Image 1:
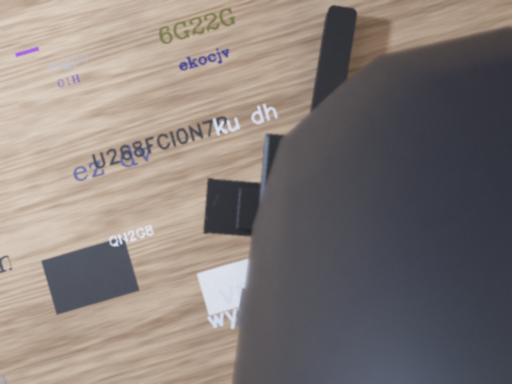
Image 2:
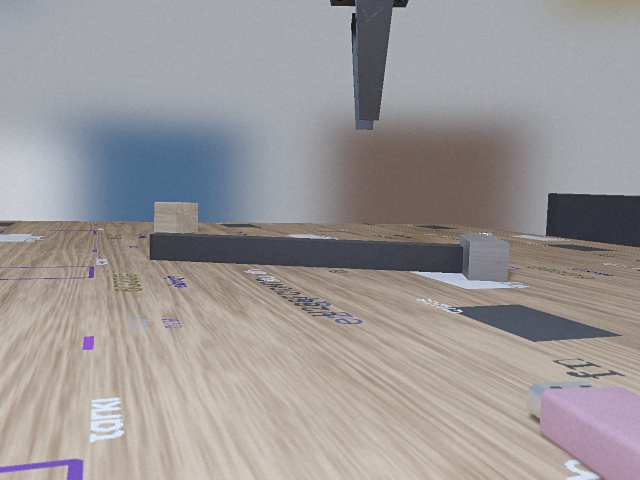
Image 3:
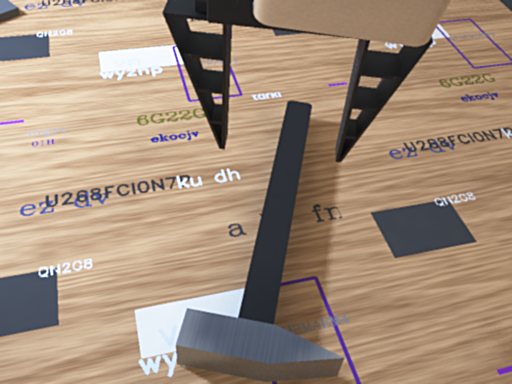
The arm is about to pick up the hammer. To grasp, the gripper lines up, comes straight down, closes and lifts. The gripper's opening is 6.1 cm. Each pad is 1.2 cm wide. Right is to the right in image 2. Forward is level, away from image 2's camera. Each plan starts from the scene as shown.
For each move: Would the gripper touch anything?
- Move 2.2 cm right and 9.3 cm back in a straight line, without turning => No
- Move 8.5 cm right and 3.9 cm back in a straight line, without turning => No
